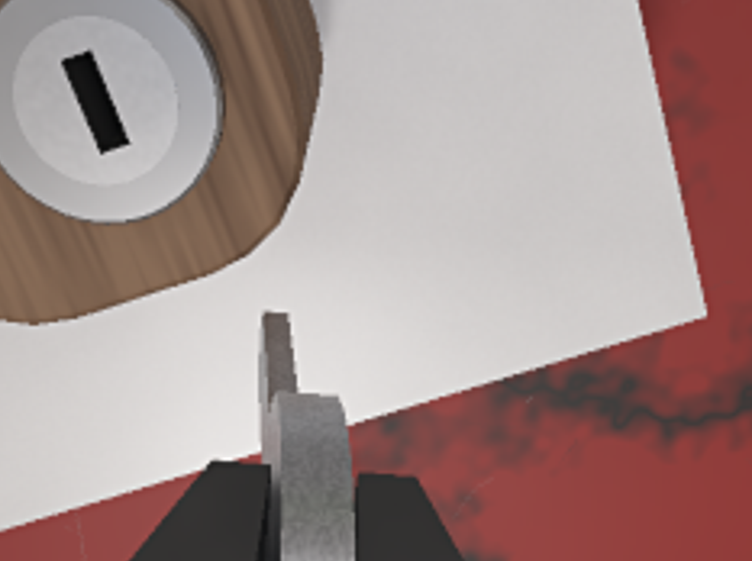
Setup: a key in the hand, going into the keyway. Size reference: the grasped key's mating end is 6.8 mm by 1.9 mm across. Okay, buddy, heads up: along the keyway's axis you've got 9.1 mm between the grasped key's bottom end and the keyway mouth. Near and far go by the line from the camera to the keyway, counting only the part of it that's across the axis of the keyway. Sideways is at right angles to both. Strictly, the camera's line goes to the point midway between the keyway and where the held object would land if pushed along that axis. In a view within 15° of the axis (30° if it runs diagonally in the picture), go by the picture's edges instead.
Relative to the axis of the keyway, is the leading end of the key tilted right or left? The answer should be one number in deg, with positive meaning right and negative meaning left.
-4

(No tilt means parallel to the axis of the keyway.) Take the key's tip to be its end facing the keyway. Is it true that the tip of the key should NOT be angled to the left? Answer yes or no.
yes

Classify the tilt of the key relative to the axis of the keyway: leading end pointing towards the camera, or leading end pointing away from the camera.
Away

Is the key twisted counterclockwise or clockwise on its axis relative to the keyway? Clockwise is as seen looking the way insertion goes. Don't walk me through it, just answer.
Clockwise

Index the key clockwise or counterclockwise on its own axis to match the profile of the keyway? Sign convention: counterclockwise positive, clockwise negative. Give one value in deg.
24

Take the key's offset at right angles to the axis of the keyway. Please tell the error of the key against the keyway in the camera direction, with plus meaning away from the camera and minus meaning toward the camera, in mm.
+7.6 mm

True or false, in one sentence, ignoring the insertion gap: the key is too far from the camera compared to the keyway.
True, it is too far from the camera.

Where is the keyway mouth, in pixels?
(96, 102)

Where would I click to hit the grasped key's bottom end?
(271, 342)

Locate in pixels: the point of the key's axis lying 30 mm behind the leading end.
(285, 512)

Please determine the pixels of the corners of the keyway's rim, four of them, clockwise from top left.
(60, 60), (91, 49), (131, 144), (100, 154)

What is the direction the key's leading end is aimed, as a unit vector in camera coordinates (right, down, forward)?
[-0.11, -0.44, 0.89]

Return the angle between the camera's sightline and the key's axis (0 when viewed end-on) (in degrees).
19°

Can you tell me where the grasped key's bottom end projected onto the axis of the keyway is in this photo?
(71, 127)

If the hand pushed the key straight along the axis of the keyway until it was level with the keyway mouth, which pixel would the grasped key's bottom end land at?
(280, 303)
